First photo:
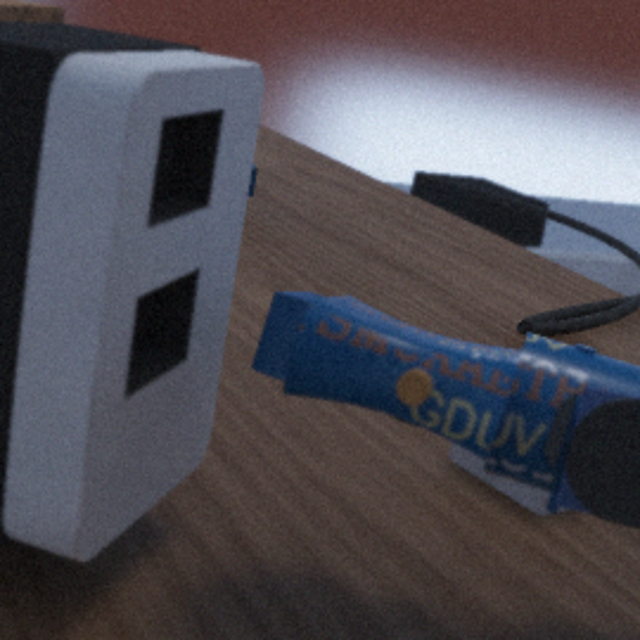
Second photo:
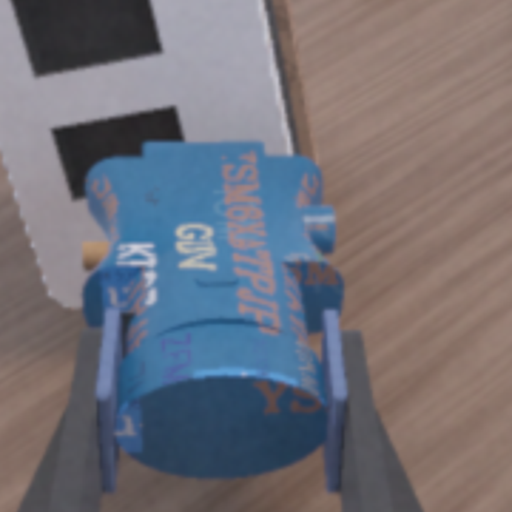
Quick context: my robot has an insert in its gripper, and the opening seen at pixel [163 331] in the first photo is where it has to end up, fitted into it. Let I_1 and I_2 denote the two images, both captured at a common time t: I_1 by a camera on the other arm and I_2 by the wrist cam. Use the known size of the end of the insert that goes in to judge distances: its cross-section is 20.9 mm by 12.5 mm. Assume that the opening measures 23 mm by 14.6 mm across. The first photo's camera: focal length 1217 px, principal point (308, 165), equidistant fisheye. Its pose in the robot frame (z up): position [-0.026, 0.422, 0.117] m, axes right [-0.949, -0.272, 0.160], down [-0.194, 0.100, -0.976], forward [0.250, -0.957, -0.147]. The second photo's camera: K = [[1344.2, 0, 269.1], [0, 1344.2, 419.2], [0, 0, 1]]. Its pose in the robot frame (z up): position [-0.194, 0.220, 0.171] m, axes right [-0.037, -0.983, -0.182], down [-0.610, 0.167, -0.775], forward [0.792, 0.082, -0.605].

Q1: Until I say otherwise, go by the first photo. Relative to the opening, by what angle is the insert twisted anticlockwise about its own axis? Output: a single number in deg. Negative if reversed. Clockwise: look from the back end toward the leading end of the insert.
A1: -12
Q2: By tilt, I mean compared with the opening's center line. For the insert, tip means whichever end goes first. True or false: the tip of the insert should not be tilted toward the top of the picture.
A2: True
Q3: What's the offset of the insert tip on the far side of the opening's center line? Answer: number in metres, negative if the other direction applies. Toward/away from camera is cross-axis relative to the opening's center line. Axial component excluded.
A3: 0.0147
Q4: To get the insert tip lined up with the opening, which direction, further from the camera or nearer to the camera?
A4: nearer
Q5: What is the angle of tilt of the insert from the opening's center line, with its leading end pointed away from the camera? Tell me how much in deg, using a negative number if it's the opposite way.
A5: -4
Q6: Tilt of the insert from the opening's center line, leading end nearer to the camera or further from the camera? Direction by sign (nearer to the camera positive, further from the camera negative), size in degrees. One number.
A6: 4
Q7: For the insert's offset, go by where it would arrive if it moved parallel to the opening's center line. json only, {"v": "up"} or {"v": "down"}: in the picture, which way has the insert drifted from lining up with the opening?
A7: {"v": "up"}
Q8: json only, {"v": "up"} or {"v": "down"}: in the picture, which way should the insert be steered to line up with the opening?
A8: {"v": "down"}
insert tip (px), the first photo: (277, 327)
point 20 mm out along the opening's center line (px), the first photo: (290, 363)
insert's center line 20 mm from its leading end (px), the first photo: (397, 367)
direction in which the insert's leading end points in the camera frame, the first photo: [-0.94, -0.28, 0.21]
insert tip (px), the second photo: (203, 171)
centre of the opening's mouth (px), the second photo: (123, 154)
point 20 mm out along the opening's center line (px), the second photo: (116, 206)
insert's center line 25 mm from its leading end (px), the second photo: (210, 254)
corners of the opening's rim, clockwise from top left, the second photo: (52, 129), (174, 107), (192, 178), (74, 199)
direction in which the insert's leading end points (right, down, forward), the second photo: [-0.08, -0.68, 0.73]
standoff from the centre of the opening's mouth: 0.0129 m
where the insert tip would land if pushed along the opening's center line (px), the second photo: (204, 138)
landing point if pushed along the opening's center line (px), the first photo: (201, 308)
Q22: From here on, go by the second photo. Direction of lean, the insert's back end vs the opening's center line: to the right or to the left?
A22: right
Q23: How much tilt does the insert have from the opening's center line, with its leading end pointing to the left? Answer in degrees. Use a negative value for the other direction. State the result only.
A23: 4
